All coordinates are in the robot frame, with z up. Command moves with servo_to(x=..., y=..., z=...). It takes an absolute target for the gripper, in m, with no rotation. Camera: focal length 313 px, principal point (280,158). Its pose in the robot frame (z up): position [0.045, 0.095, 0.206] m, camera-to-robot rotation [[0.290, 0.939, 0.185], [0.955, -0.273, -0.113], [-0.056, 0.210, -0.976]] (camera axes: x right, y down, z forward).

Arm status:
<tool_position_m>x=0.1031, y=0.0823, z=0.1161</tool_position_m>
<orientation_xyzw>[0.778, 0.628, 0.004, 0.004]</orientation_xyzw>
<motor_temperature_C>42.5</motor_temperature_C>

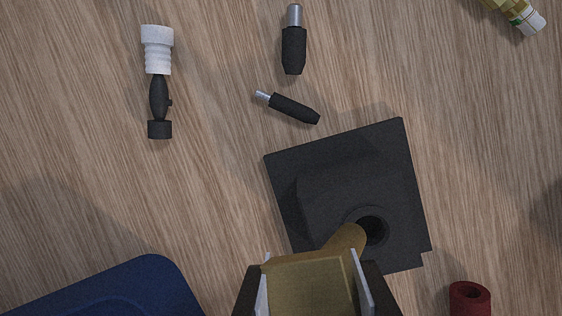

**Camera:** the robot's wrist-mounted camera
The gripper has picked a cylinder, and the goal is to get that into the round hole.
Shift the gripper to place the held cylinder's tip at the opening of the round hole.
servo_to(x=0.1093, y=0.0921, z=0.1047)
